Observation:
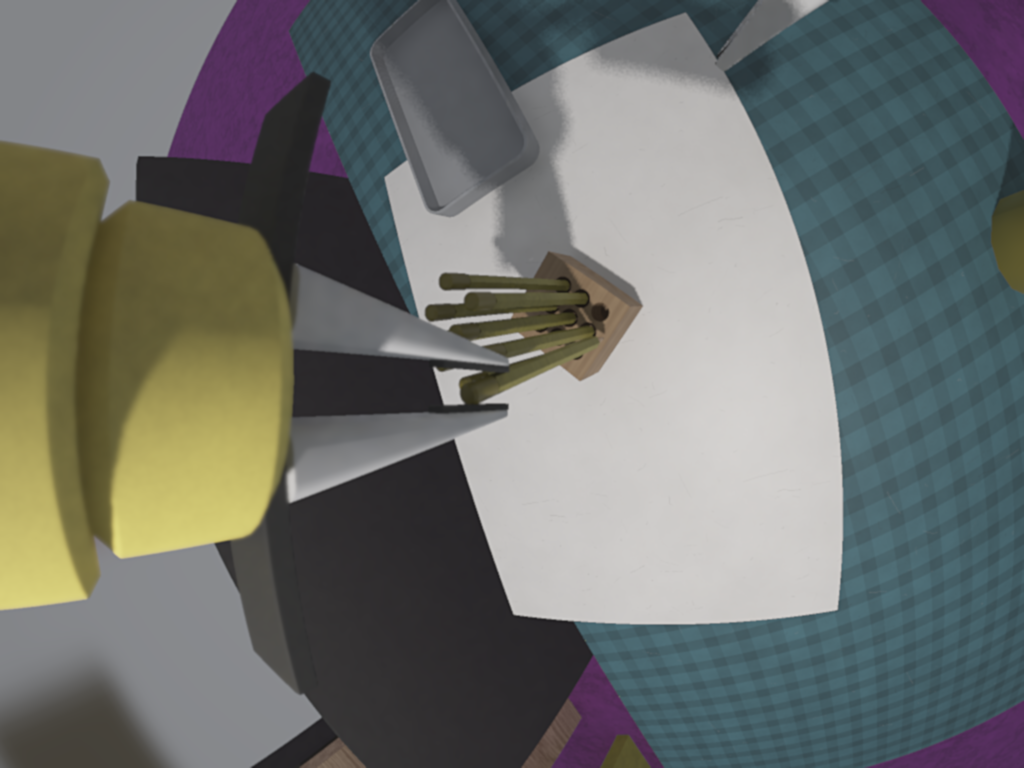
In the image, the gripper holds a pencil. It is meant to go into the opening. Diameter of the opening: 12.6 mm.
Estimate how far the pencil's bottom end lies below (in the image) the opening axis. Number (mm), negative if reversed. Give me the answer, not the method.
+16.6
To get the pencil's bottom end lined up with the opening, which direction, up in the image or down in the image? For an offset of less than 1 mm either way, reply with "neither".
up
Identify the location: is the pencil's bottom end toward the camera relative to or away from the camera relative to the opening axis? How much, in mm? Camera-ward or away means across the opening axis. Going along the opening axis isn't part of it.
1.1 mm toward
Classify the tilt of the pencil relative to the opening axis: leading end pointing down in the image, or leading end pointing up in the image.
up
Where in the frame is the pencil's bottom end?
[603, 338]
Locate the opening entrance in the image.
[600, 312]
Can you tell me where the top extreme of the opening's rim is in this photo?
[598, 302]
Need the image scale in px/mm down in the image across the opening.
1.6
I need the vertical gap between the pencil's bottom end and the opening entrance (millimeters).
7.5
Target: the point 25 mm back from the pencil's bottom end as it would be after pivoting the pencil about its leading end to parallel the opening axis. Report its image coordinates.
[589, 342]
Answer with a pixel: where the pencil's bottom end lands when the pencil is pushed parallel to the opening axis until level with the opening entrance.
[606, 337]
